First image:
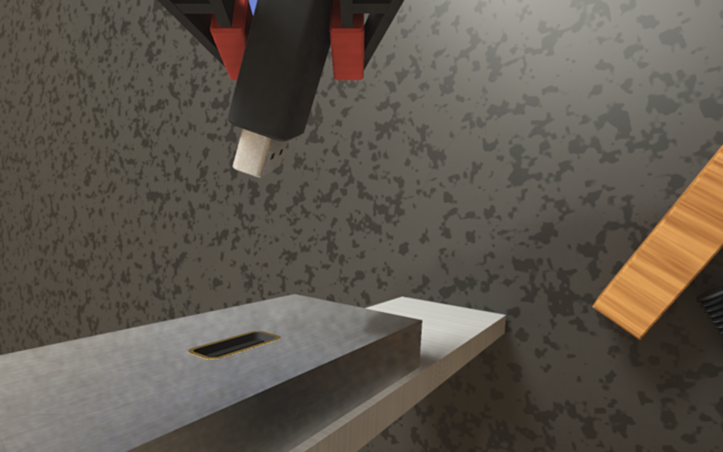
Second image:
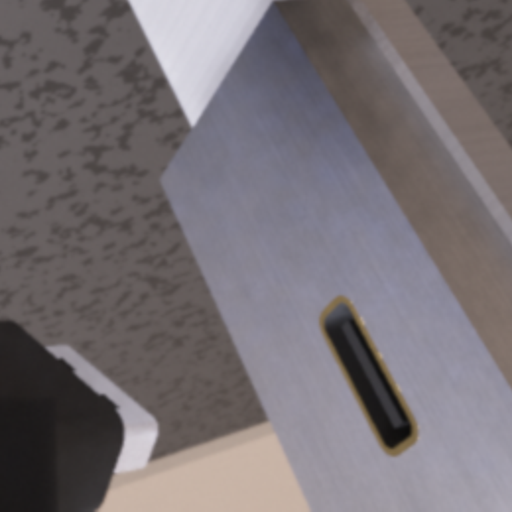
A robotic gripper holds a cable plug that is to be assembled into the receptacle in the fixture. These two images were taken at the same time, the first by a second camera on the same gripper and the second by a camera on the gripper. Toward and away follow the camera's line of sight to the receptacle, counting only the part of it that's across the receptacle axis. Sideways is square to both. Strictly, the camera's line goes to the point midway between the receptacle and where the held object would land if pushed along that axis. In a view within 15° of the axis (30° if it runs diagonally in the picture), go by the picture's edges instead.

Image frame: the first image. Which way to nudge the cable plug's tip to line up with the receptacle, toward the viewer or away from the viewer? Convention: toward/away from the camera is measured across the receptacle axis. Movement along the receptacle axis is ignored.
Toward
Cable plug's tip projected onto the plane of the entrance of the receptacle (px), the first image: (249, 339)
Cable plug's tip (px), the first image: (258, 166)
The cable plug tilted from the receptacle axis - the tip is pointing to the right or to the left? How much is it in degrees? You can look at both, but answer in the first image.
12° left
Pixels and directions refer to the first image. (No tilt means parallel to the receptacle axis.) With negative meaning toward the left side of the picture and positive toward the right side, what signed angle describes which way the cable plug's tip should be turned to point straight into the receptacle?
+12°
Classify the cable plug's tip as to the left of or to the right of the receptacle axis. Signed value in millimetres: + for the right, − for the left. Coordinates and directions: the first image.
2.6
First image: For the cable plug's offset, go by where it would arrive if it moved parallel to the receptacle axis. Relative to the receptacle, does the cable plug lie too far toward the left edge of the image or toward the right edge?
It lies too far toward the right edge.
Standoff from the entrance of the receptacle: 38.2 mm
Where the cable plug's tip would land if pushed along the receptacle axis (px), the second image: (352, 348)
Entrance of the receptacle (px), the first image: (237, 343)
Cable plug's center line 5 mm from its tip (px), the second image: (72, 407)
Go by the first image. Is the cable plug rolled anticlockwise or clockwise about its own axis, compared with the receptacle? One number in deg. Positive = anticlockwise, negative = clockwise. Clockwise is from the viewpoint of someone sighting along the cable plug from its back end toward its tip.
32
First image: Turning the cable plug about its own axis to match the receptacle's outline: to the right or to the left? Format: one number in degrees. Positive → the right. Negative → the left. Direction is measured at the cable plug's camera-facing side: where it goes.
-32
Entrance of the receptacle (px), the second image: (366, 373)
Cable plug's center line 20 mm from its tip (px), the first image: (283, 75)
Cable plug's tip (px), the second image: (102, 403)
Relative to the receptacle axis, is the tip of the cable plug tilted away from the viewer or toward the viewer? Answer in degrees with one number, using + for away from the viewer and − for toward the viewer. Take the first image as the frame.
17
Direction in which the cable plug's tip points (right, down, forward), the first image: [-0.33, 0.91, 0.27]
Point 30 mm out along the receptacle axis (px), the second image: (172, 419)
